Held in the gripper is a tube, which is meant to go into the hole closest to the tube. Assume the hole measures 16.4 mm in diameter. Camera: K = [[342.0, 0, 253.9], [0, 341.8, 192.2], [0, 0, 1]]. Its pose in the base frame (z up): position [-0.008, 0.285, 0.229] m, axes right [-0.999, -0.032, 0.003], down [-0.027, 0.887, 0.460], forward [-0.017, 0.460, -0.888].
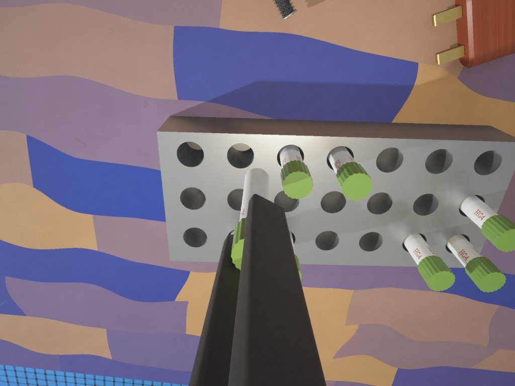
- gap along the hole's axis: 32.3 mm

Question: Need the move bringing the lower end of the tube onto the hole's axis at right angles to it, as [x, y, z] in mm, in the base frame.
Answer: [9.6, 0.3, 0.0]

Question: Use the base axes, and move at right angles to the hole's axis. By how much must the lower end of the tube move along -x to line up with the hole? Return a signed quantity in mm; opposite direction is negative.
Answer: -9.6
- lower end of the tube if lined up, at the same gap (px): [238, 178]

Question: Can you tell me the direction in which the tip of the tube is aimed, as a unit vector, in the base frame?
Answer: [-0.02, 0.05, -1.00]
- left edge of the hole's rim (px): [226, 155]
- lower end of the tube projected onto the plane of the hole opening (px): [256, 156]

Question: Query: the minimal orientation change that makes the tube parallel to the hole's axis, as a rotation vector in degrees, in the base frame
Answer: [-3, -1, 0]
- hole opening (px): [240, 156]
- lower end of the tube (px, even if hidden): [257, 178]
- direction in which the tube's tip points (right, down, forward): [0.02, -0.42, 0.91]

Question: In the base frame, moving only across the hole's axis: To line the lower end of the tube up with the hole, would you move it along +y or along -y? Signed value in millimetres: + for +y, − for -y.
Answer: 0.3
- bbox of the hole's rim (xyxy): [227, 143, 254, 168]
